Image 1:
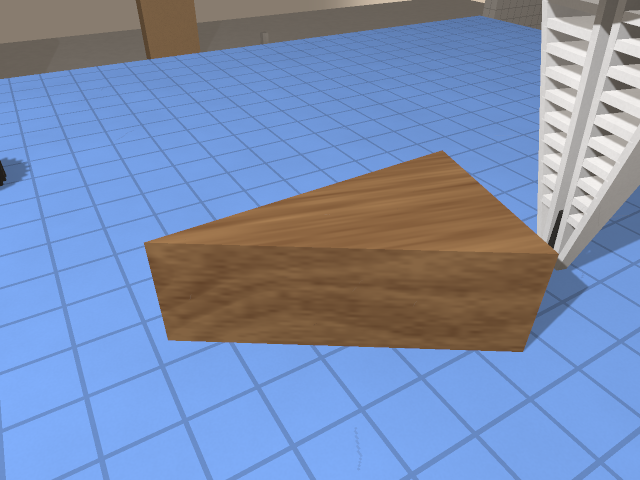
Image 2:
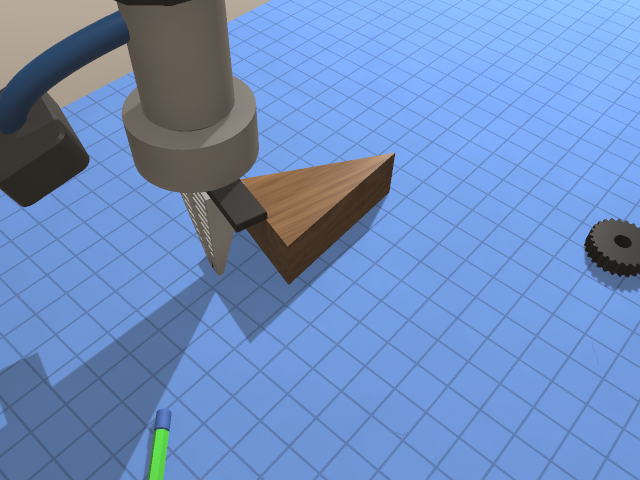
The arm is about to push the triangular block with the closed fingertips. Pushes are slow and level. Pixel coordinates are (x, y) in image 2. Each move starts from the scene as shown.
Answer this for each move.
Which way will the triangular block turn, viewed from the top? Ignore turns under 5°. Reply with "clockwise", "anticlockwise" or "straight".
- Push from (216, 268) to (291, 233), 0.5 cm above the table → straight
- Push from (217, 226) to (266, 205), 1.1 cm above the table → clockwise
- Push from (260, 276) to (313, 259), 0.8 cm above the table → anticlockwise
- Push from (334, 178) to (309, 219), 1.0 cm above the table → clockwise
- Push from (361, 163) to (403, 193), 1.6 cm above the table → clockwise
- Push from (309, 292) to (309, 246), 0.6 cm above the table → clockwise
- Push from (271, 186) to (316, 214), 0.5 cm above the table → clockwise
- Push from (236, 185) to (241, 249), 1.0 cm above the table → anticlockwise
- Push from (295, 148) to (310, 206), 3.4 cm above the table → straight
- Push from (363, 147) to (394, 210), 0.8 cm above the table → clockwise
